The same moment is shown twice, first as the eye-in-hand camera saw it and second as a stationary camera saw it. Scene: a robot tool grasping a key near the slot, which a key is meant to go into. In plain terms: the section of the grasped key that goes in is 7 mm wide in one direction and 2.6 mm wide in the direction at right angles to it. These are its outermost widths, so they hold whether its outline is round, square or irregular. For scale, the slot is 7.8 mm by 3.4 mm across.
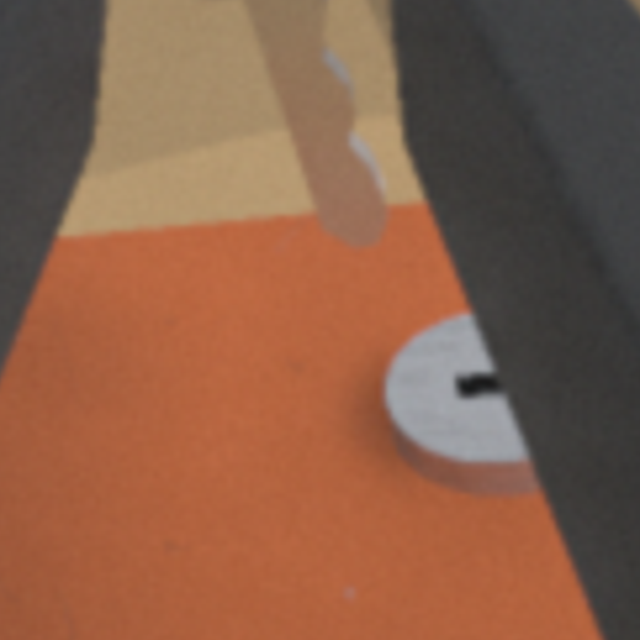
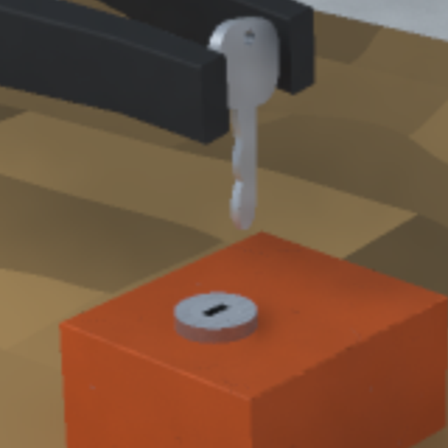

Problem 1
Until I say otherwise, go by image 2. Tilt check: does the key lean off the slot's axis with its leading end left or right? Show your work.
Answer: Leading end at (242, 228)
50 mm back along its center line: (244, 33)
If it were straight, that would be at (238, 42)
The difference has a component of 6.3 px right
At about 4.05 px/mm, that's 6.3 / 4.05 = 1.6 mm
Its back end leans asin(1.6 / 50) = 2° that way, so its leading end points left
Answer: left
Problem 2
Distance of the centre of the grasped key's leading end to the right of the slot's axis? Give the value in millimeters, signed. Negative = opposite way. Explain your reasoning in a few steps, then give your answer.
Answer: Leading end at (242, 228), slot at (215, 310)
Gap along the axis ≈ 19.3 mm
Pushed straight in, it lands at (243, 297)
Its miss has a component of 28.5 px right
Scale that way ≈ 3.9 px/mm
Offset = 28.5 / 3.9 = 7.3 mm
Answer: 7.3
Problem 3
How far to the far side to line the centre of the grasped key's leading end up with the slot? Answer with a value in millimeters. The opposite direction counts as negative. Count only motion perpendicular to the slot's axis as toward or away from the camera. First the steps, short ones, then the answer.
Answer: Image 2: leading end at (242, 228), slot at (215, 310)
Image 1: leading end at (366, 236), slot at (496, 383)
Let g be the gap along the axis, d the offset away from image 2's camera, and s the offset to the right in image 2
s ≈ 7.3 mm
In image 2 it looks 20.7 mm out along the axis: 0.9 g + 0.43 d = 20.7
In image 1 it looks 14.2 mm out along the axis: 0.74 g - 0.48 d + 0.48 s = 14.2
Solving: g = 19.4 mm, d = 7.6 mm
Answer: -7.6
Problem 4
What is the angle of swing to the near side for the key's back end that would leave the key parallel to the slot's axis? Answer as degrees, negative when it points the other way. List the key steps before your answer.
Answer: Leading end at (242, 228)
50 mm back along its center line: (244, 33)
If it were straight, that would be at (238, 42)
The difference has a component of 10.6 px to the far side
At about 1.34 px/mm, that's 10.6 / 1.34 = 7.9 mm
Its back end leans asin(7.9 / 50) = 9° that way, so its leading end points to the near side
Answer: 9
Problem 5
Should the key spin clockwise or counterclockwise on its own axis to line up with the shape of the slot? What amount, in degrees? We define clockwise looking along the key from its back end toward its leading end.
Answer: 0°
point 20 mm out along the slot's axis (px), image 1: (481, 220)
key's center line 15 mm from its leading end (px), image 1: (327, 117)
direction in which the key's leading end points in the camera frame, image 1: [0.25, 0.78, 0.58]
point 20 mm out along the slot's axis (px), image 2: (213, 238)
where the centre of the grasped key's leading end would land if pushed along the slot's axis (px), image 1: (385, 393)
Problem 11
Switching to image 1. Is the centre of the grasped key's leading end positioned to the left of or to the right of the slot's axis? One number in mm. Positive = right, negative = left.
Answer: -10.5
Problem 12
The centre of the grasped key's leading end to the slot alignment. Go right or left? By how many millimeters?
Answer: 10.5 mm right
